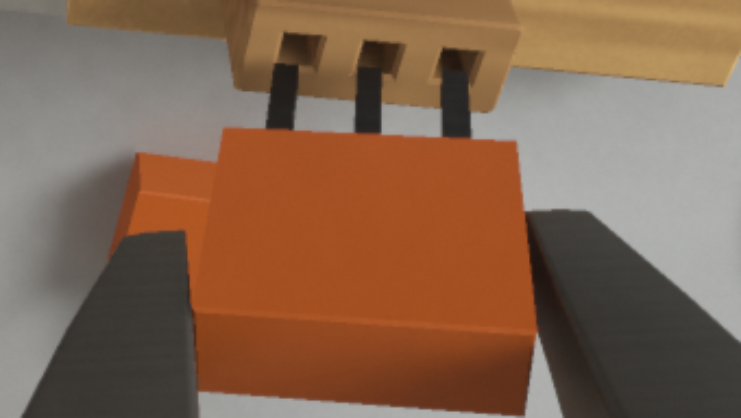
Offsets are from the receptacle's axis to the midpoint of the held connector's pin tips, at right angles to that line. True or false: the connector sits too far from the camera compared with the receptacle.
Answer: False
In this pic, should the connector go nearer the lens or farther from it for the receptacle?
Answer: Farther
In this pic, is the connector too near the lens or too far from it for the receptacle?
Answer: Too near
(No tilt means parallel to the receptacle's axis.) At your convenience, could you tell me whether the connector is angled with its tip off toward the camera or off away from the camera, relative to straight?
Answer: Away
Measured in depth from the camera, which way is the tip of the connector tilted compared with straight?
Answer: Away from the camera
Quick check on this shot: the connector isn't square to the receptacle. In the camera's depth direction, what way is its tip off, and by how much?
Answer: Away from the camera, 6°
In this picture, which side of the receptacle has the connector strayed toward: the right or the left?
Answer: It has strayed toward the left.
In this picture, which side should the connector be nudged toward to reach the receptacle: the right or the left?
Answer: It should be nudged toward the right.
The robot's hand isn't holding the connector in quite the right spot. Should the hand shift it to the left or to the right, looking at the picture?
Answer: It should shift it to the right.
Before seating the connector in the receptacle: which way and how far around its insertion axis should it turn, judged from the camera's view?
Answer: clockwise 11°
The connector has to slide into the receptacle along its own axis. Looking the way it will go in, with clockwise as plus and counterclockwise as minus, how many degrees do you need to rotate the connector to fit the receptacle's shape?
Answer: +11°
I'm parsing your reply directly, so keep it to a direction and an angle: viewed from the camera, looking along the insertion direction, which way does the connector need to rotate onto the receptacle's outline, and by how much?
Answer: clockwise 11°
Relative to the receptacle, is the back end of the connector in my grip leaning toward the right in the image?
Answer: No
